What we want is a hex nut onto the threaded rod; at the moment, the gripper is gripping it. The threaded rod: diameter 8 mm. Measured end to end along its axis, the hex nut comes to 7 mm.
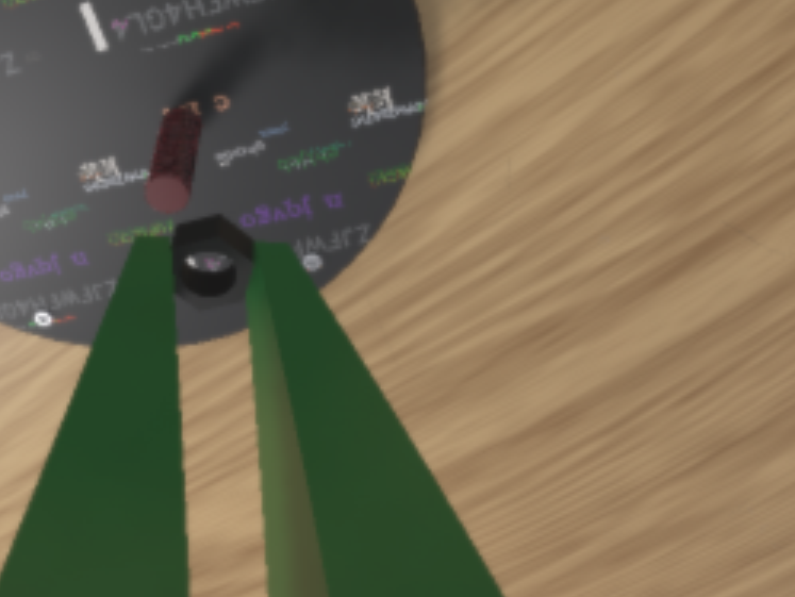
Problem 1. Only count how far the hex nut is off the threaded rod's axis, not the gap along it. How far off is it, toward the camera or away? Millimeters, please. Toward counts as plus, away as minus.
-1.7 mm

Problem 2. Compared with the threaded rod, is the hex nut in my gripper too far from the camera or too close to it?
It's too far from the camera.

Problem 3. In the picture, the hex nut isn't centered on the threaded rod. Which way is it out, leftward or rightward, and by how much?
Rightward, 8.7 mm
